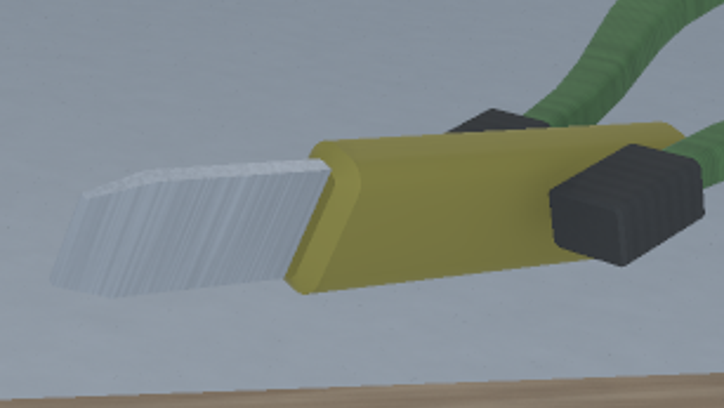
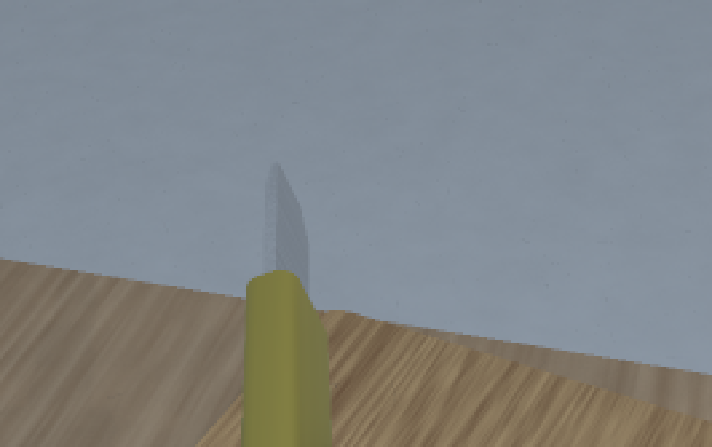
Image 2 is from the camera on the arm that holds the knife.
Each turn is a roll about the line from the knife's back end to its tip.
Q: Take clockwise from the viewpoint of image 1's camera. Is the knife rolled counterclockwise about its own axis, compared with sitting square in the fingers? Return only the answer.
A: no

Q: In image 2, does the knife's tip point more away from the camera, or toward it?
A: away
